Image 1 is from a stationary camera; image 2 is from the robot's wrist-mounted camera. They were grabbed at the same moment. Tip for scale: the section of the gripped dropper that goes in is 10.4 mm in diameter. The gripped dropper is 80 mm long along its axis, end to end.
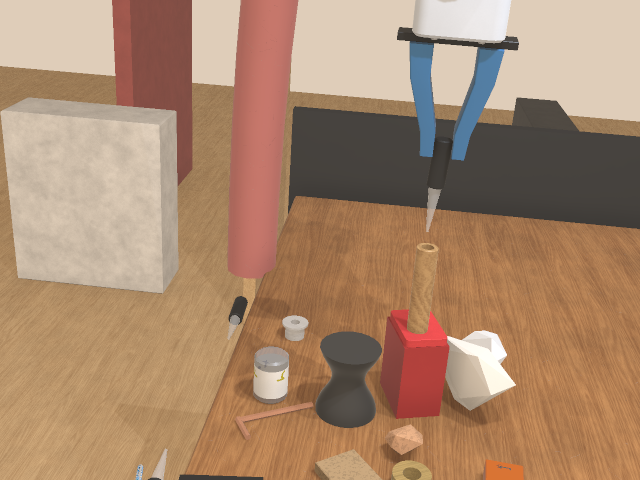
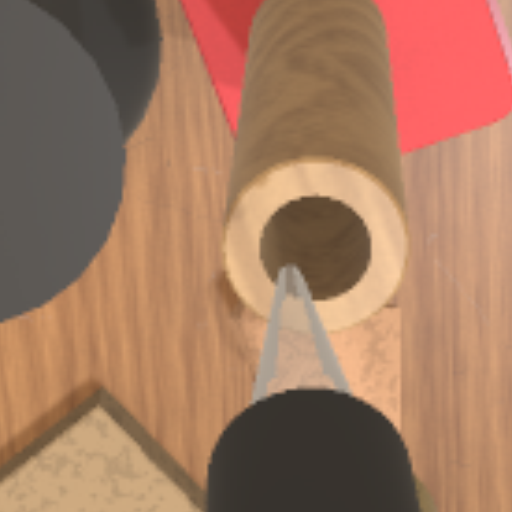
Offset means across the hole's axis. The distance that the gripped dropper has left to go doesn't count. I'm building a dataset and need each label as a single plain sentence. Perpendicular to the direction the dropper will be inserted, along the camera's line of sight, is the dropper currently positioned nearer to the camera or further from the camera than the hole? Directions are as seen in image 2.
It is positioned nearer to the camera.
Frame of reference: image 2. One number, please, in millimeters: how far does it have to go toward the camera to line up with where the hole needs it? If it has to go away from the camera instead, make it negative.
-2.2 mm
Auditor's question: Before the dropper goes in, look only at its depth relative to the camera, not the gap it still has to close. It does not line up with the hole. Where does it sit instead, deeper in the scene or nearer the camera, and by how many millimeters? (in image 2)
Nearer the camera, 2.2 mm
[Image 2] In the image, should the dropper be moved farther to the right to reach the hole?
Yes
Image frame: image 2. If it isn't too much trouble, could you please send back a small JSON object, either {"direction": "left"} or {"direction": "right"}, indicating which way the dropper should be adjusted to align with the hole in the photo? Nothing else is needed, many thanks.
{"direction": "right"}
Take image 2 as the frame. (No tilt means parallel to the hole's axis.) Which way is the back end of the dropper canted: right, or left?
It's canted right.
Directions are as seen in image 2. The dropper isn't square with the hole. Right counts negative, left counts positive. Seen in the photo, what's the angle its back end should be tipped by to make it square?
3°
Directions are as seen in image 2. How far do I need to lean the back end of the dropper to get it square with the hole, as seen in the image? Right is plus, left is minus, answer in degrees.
-3°
